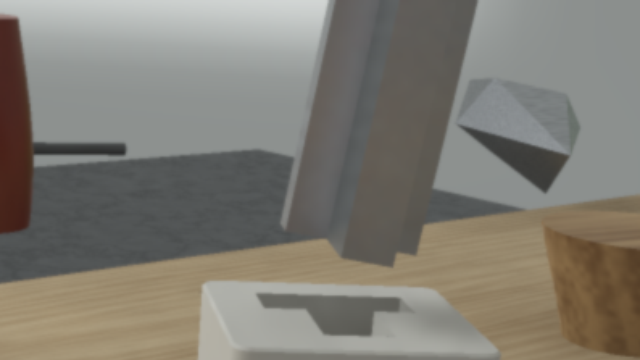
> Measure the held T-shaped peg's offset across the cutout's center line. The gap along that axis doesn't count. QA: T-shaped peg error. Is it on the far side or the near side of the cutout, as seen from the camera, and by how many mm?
Far side, 1.5 mm
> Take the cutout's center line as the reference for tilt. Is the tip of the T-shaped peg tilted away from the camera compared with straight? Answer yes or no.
no
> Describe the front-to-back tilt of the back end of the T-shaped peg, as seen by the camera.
Leaning away from the camera
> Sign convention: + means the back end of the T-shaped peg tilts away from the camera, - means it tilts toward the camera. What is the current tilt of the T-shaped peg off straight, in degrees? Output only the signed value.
+3
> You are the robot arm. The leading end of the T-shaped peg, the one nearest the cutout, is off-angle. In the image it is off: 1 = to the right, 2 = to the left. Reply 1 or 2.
2
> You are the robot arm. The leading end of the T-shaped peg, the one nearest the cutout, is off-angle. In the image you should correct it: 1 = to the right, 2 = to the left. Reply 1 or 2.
1
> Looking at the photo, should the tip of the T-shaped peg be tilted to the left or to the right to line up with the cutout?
To the right.
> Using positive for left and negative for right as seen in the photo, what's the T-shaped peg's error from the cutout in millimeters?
-0.8 mm
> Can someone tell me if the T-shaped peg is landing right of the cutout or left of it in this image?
It's landing right of it.
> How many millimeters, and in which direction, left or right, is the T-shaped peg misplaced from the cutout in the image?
0.8 mm, right
